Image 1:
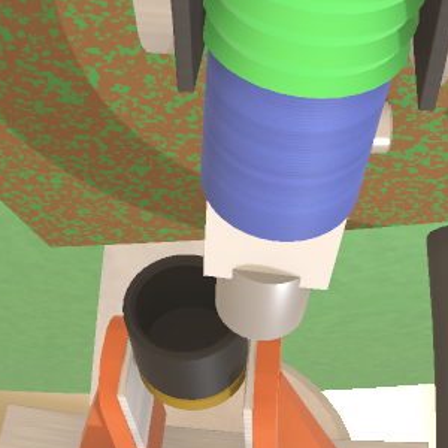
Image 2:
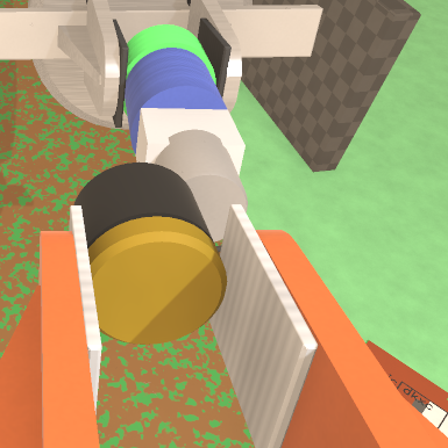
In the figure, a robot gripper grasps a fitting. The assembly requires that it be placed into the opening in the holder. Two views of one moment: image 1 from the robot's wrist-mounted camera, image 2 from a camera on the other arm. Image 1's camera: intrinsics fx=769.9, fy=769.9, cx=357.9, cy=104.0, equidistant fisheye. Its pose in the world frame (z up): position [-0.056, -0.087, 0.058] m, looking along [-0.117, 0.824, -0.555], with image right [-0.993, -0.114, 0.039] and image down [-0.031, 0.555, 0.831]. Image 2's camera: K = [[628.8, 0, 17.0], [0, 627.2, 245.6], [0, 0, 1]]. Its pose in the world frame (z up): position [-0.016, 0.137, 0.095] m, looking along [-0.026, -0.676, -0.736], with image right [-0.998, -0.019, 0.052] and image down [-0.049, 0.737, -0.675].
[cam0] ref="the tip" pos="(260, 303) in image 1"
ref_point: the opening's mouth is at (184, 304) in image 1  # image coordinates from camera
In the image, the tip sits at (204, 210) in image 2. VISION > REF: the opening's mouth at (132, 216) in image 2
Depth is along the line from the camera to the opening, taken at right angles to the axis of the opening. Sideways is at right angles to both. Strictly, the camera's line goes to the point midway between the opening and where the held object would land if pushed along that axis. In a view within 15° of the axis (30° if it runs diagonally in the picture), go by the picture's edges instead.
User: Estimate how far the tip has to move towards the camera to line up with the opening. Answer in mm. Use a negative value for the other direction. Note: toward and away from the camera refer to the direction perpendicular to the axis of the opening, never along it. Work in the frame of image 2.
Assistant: 5.9
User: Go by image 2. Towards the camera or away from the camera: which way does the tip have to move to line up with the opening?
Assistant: Towards
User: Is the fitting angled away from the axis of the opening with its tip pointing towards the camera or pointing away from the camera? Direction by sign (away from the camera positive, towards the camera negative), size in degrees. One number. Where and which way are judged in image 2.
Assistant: -2
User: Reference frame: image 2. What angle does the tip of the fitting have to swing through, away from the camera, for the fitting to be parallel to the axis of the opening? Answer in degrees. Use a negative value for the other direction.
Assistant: 2
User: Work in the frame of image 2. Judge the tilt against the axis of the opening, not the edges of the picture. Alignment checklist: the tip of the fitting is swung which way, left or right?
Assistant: left
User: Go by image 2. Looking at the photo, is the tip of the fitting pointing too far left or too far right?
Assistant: It's pointing too far left.
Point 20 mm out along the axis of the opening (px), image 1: (175, 241)
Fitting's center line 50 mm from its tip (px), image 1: (291, 109)
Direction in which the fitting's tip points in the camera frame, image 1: [-0.18, 0.72, 0.67]
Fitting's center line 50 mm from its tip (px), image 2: (173, 110)
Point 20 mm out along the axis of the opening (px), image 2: (119, 167)
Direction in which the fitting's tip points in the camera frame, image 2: [-0.08, 0.57, -0.82]
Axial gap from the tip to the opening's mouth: 2.3 mm
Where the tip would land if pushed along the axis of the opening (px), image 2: (206, 217)
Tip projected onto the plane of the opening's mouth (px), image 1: (260, 309)
